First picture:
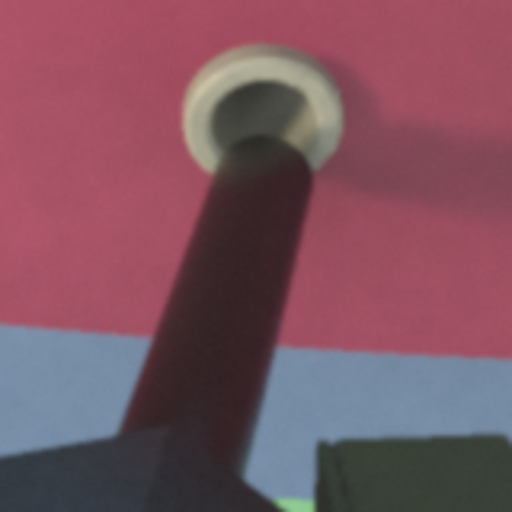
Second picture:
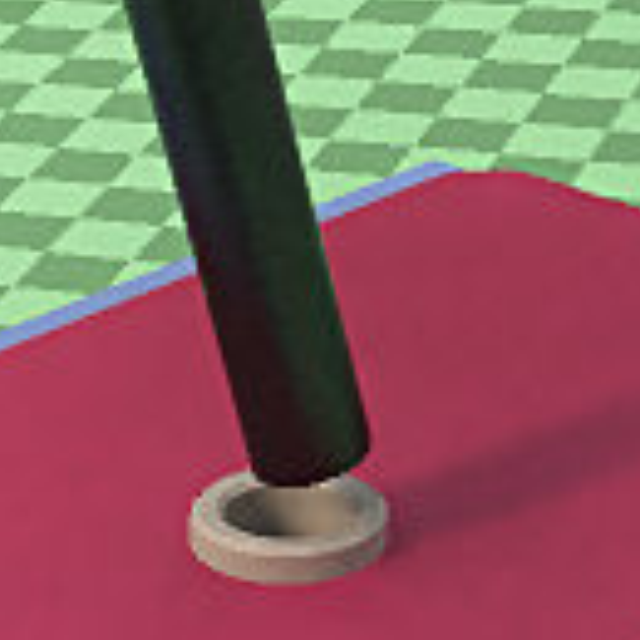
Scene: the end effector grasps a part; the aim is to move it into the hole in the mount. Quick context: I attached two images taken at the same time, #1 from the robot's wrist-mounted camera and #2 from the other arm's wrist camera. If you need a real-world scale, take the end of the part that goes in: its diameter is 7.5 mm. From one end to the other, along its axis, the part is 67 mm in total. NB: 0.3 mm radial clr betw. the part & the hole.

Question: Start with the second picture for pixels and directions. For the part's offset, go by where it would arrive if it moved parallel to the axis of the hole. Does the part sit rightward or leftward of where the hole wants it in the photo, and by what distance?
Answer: Rightward, 1.4 mm
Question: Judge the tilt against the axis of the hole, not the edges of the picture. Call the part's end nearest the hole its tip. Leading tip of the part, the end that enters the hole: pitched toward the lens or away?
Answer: Away
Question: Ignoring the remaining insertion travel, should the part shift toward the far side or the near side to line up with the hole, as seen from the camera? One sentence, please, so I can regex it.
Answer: It should shift toward the far side.
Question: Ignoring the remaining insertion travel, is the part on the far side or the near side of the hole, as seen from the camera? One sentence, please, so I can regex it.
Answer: It is on the near side.
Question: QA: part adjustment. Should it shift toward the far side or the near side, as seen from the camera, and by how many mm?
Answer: Far side, 1.3 mm
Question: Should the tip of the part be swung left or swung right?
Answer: It should be swung left.
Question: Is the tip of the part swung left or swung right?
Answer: It's swung right.
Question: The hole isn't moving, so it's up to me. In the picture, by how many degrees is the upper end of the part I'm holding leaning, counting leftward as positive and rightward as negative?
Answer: 14°
